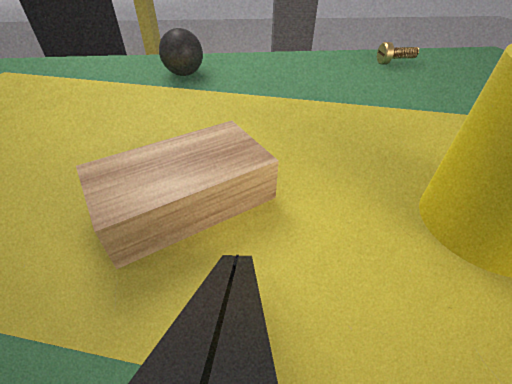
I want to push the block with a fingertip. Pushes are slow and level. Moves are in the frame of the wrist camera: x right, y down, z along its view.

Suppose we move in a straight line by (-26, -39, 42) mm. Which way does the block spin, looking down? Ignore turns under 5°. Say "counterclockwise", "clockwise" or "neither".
counterclockwise

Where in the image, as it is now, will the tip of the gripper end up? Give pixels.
(203, 191)

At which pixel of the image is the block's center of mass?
(183, 183)

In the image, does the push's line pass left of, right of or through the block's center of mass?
Right of it

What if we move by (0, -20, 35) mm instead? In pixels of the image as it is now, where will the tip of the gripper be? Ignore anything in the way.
(240, 220)

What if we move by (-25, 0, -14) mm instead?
(183, 271)

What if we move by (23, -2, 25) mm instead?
(276, 250)

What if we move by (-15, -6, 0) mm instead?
(209, 253)

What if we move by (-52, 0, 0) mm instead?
(141, 263)
